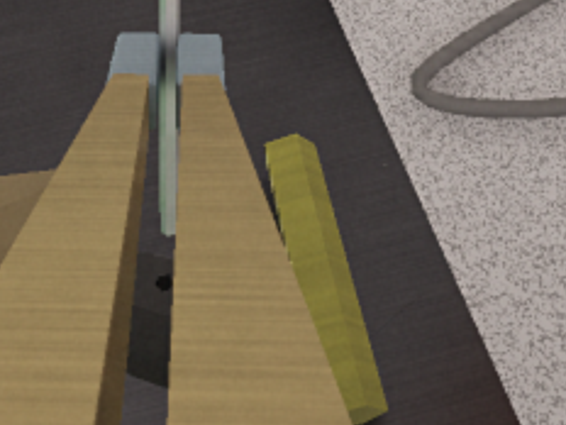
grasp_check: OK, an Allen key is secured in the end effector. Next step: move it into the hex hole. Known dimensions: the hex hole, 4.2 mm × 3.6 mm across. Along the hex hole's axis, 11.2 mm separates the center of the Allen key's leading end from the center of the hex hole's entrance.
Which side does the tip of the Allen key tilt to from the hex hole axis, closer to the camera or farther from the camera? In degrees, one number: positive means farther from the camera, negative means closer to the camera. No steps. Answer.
-9
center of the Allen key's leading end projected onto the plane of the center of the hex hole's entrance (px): [169, 269]
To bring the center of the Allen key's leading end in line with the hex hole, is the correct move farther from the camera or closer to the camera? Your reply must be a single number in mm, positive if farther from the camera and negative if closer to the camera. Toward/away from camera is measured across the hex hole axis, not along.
-3.2
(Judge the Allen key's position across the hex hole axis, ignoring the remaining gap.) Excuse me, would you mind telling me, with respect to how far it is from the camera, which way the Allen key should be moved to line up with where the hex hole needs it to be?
Nearer the camera
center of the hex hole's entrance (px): [164, 282]
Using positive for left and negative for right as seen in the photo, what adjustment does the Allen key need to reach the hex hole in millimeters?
+1.0 mm
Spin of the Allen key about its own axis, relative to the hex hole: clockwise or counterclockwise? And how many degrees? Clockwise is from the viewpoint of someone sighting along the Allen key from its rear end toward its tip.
Can't tell exactly from this view: probably between 27° clockwise and 8° counterclockwise. I'd look again from closer, or from another side.
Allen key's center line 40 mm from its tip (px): [169, 57]
